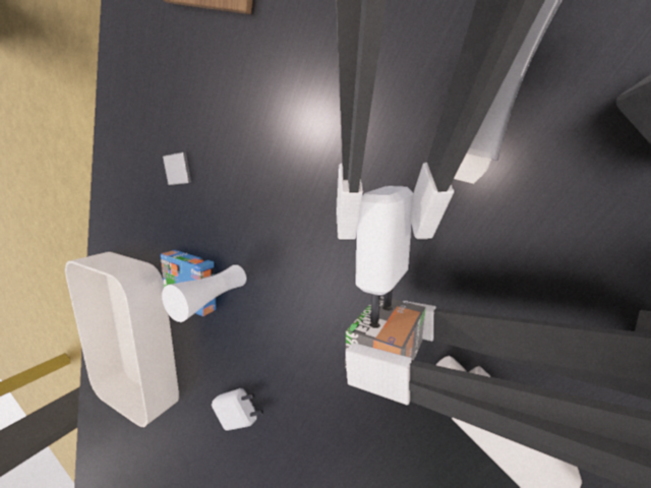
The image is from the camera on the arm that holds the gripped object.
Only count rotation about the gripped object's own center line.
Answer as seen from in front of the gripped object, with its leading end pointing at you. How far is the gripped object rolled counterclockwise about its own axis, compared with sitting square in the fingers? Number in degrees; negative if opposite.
32

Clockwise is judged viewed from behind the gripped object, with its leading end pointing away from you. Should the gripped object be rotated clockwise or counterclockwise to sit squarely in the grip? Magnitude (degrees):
Counterclockwise, 32 degrees

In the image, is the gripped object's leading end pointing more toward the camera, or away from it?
Away
